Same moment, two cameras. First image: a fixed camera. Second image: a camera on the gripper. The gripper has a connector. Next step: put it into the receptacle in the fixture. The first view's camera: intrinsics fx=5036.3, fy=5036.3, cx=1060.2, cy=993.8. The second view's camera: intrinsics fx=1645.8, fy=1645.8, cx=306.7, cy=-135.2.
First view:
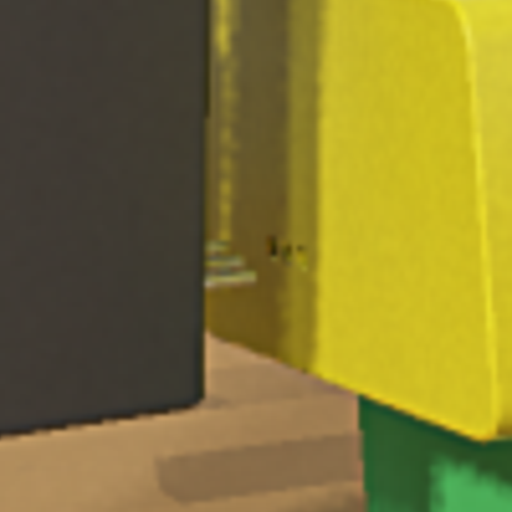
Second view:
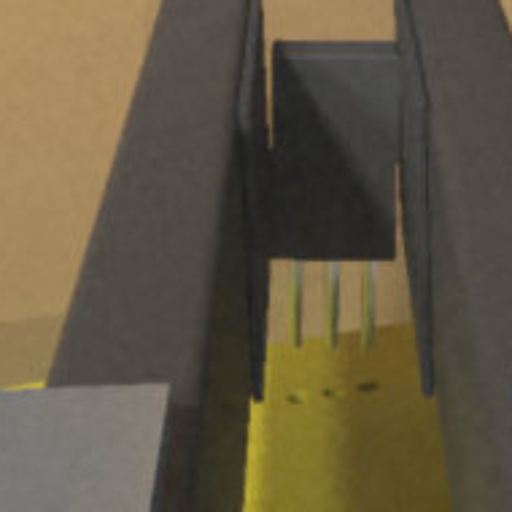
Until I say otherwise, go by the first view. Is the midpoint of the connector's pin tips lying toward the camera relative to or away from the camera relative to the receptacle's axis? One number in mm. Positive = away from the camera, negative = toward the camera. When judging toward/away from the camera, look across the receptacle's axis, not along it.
0.0

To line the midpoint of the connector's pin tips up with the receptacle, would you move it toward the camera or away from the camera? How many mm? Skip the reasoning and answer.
0.0 mm

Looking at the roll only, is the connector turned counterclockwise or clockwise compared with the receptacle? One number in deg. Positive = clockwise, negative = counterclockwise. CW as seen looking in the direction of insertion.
+14.8

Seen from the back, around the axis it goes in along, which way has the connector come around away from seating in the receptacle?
Clockwise
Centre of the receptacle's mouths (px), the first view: [287, 252]
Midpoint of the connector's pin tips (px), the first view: [239, 261]
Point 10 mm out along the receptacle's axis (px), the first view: [149, 271]
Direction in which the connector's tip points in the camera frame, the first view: [0.87, -0.19, 0.45]
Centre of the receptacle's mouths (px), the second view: [333, 391]
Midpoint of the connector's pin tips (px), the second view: [331, 344]
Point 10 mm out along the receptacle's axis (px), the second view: [328, 259]
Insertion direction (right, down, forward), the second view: [0.04, 0.98, 0.21]
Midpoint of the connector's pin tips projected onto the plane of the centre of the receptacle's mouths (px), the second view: [333, 390]
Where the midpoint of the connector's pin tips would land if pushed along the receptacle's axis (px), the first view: [287, 254]
